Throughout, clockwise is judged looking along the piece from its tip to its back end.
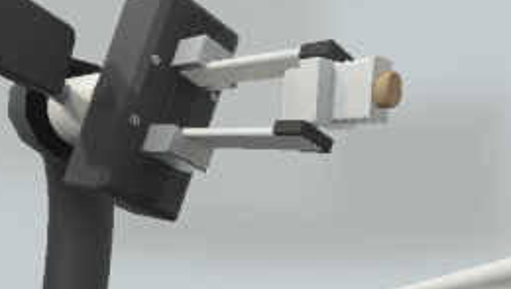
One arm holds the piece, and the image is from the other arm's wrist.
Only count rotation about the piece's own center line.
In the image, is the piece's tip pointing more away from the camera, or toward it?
toward
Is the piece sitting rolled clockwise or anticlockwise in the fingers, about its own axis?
anticlockwise
